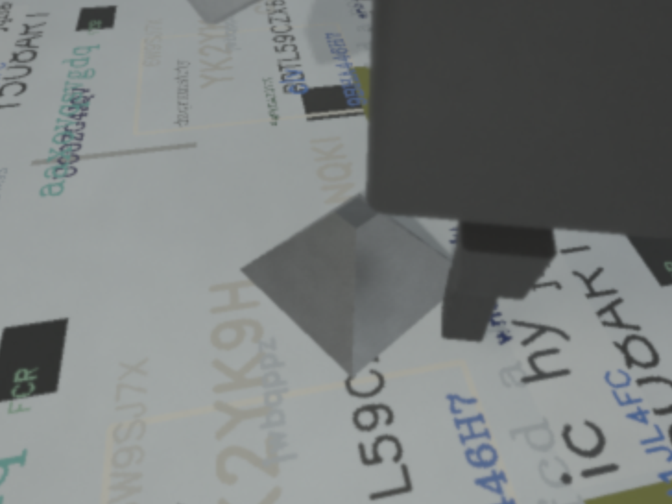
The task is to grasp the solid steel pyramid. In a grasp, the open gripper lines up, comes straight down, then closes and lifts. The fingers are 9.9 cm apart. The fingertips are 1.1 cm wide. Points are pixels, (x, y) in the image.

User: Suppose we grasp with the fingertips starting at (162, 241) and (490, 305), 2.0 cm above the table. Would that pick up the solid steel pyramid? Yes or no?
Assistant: No
